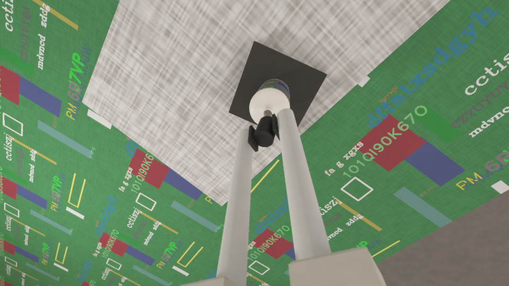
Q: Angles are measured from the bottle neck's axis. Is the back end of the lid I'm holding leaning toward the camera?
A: No.
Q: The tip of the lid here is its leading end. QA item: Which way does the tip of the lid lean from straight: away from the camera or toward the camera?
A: The tip leans 16° toward the camera.
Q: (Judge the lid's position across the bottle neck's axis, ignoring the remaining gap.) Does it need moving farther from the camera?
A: Yes.
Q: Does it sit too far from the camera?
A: No.
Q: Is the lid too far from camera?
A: No
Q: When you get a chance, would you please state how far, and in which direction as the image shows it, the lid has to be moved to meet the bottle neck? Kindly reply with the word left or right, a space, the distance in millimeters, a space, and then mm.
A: left 3.2 mm
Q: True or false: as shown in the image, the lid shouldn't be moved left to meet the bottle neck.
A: False
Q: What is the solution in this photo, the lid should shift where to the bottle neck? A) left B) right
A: A
